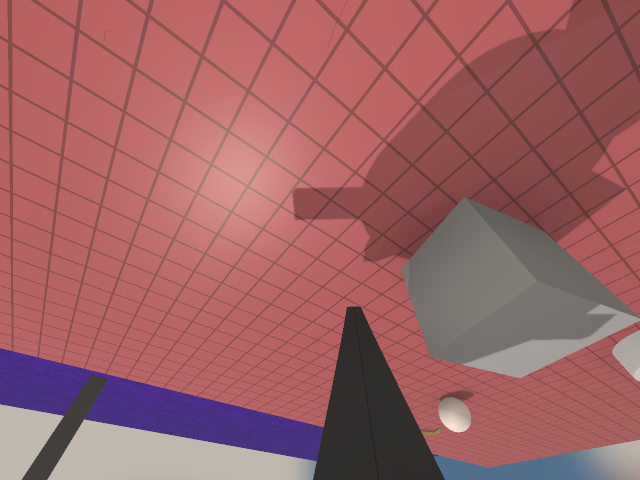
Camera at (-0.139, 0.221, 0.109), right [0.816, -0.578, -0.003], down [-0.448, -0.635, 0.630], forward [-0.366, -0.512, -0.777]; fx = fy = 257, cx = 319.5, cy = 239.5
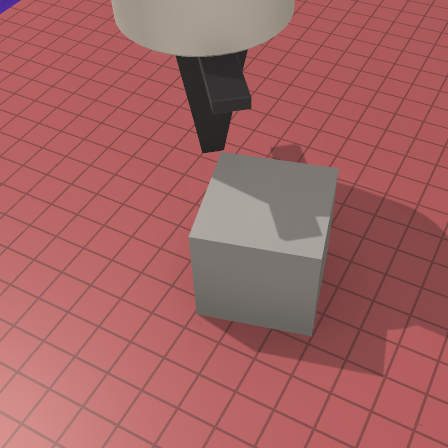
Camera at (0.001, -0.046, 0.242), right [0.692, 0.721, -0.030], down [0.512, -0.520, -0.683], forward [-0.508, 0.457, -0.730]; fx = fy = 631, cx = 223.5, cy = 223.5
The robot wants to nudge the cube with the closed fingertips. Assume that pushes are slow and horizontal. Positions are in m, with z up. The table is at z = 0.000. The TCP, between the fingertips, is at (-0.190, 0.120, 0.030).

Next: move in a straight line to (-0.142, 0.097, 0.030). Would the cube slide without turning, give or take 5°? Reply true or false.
false
